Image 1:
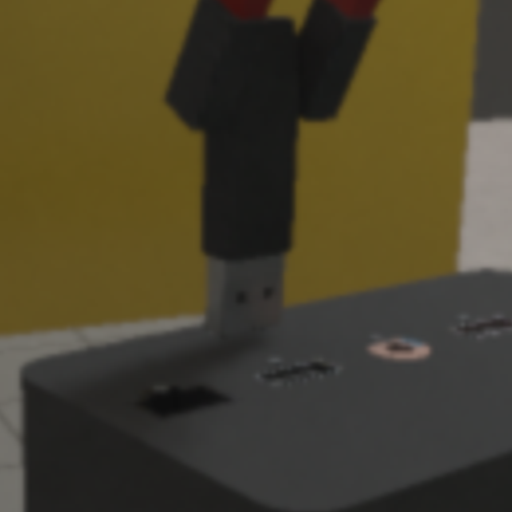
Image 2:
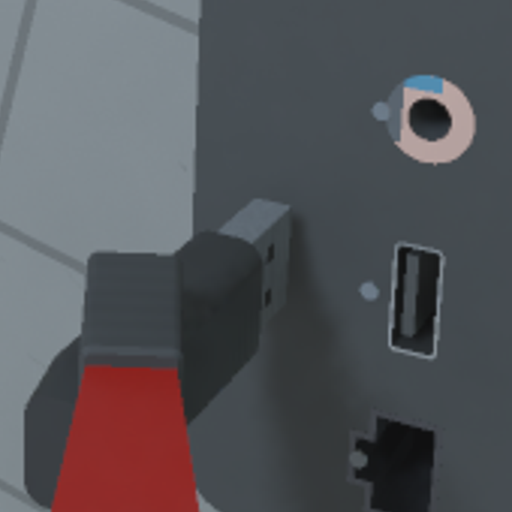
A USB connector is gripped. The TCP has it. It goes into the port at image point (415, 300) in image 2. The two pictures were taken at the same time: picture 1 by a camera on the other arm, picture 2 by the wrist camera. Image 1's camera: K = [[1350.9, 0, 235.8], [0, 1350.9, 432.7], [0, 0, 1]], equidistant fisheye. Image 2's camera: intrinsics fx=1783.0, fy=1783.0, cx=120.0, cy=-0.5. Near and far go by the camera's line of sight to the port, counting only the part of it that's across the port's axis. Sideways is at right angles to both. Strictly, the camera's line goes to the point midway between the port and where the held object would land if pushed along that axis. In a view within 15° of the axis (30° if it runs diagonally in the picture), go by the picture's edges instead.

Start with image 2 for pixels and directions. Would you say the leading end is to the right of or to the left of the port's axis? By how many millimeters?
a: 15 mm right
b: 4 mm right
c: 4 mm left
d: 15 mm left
d
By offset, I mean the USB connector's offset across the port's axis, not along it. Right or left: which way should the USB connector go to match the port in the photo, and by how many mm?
Right, 15 mm
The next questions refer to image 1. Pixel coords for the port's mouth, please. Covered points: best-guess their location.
(299, 373)
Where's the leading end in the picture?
(243, 327)
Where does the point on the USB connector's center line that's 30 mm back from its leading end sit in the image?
(251, 135)
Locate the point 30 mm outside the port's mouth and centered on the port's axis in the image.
(309, 169)
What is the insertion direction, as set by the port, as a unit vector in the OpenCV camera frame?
[-0.03, 0.93, 0.37]
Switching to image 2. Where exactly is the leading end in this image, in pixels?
(270, 250)
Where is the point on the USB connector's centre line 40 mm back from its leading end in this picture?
(99, 416)
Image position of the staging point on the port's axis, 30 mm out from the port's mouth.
(312, 429)
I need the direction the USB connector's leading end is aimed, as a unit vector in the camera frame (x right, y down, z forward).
[0.46, -0.26, 0.85]
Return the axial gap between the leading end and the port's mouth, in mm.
2 mm
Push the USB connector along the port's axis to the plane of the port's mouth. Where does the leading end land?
(278, 243)
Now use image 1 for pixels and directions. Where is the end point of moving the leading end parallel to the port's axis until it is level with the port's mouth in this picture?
(243, 340)
